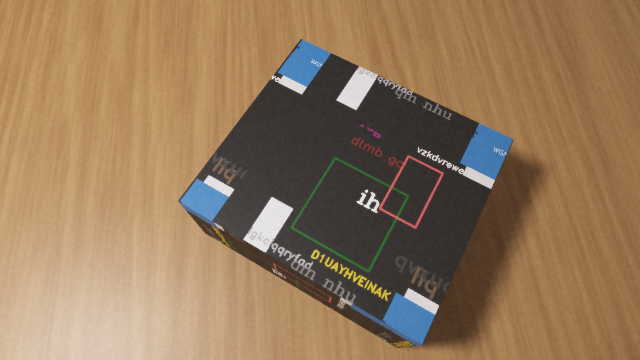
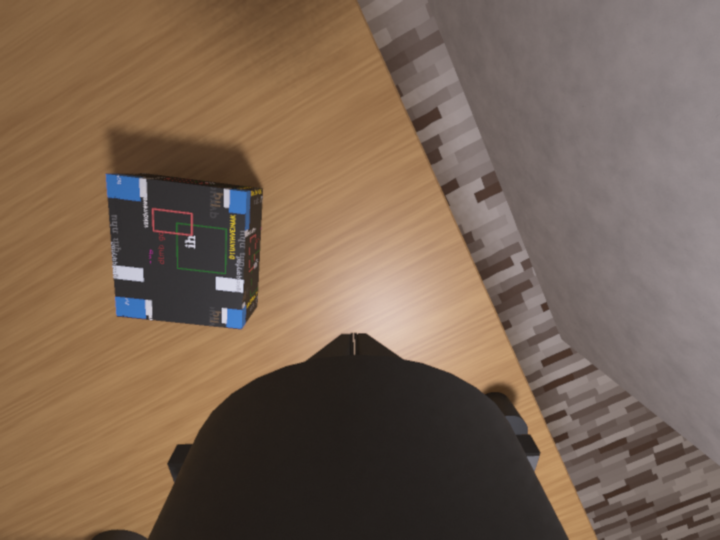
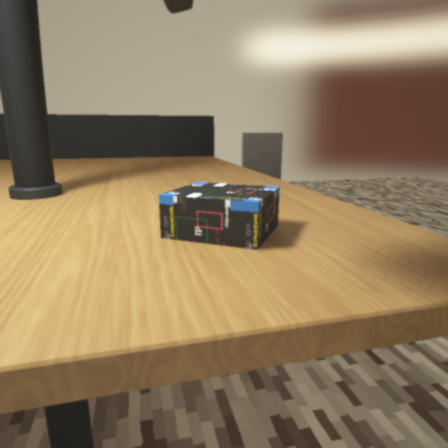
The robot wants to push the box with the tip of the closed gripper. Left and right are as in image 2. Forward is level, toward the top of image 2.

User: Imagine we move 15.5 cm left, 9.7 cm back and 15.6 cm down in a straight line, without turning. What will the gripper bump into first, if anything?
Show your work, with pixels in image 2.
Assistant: Path of the gripper's tip: (354, 349) to (177, 360)
Height above the table: 20.5 cm to 4.9 cm
Nothing is in the way.
Answer: Nothing
